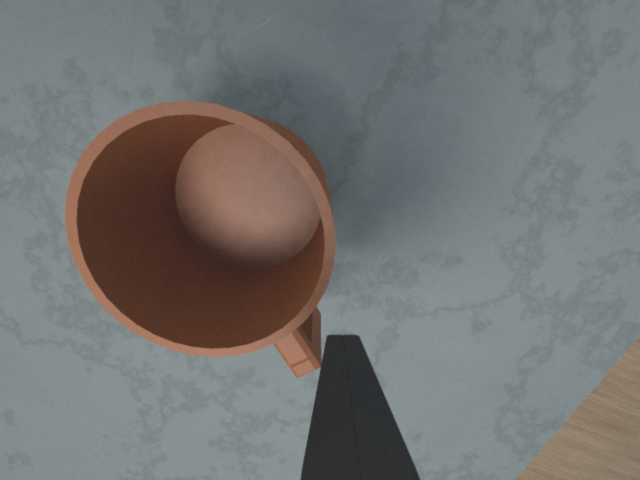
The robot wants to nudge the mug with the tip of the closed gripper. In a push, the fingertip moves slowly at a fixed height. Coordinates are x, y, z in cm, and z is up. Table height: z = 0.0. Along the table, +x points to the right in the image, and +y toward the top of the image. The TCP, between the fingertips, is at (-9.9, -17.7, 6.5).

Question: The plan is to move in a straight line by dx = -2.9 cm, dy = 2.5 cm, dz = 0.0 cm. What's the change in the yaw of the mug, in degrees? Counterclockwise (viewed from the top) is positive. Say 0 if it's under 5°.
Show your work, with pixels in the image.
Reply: The push goes from (342, 339) to (267, 281).
In the image, it goes mostly left.
The center of mass is at (243, 223). Projected to the push's height, it's at (222, 248).
The push's line passes through the center of mass.
Pushing left, through the center of mass, slides it with almost no turn.
Answer: 0

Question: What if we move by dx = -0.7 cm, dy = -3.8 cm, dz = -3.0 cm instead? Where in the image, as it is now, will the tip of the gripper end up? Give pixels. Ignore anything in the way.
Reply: (322, 365)

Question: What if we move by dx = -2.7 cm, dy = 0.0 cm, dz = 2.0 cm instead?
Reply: (265, 375)

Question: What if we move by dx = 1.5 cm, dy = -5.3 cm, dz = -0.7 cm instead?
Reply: (371, 425)

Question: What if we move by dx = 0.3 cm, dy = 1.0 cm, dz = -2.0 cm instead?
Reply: (347, 294)

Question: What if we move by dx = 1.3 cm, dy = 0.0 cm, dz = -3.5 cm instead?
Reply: (363, 296)

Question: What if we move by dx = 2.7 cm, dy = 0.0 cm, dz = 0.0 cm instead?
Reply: (410, 339)

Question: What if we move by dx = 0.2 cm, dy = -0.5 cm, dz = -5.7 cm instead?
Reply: (339, 286)

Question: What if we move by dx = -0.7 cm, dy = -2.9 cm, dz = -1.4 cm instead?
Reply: (323, 373)
